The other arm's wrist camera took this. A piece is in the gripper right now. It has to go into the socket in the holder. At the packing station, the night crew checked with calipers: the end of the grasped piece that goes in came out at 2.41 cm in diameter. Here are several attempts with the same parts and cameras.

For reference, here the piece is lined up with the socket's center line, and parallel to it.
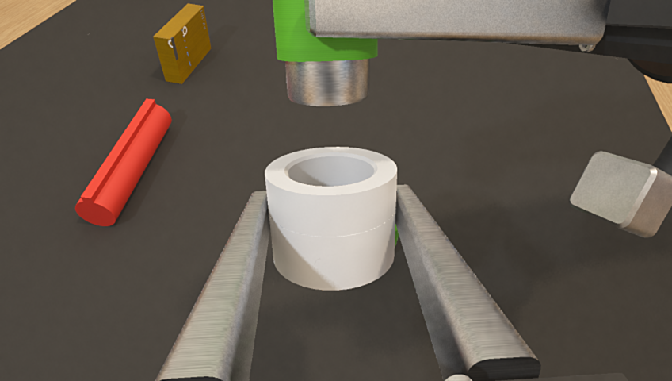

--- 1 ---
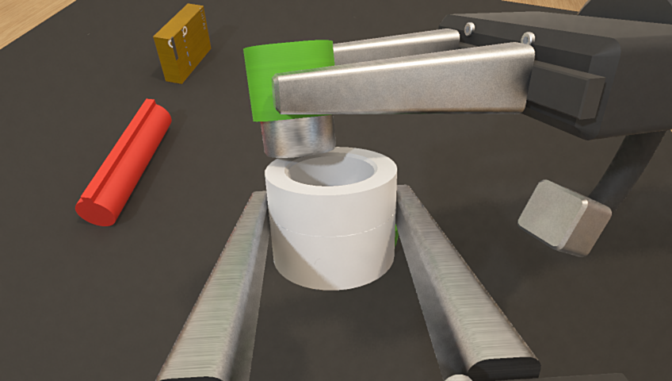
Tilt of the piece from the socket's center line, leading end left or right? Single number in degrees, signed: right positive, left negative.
3

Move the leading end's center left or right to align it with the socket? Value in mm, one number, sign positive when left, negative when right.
-9.6

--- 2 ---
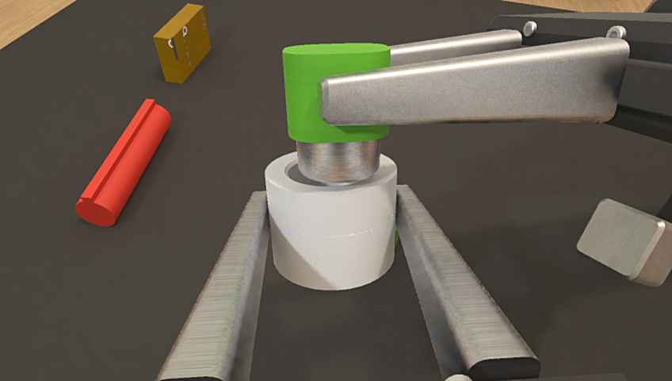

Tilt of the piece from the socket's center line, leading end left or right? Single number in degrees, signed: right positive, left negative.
0

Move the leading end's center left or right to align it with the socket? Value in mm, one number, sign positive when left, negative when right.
2.5

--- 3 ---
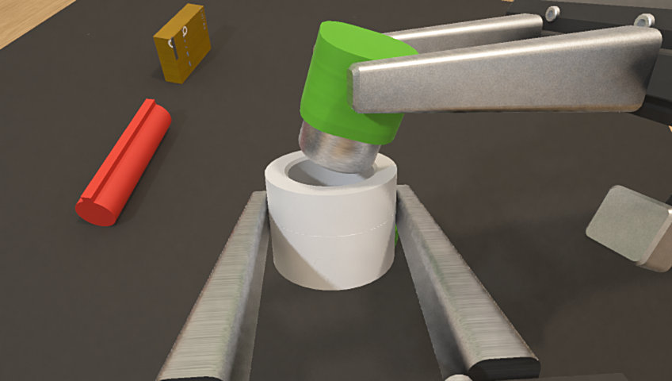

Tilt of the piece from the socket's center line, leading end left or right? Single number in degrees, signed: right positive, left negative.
-17

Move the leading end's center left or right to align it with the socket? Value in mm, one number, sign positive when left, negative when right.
1.7

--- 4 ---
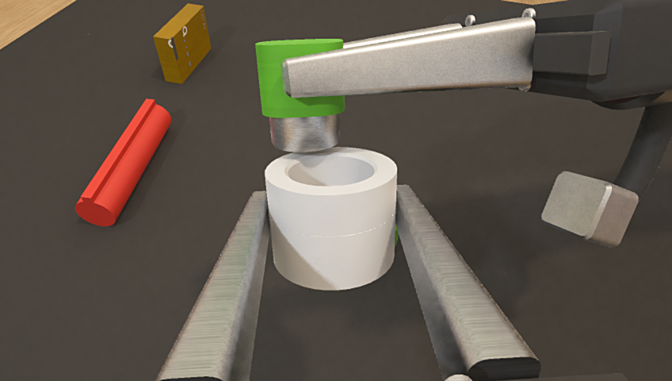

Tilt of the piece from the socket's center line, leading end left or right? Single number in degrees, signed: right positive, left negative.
0

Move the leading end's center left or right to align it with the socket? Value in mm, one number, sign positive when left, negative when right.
-7.9
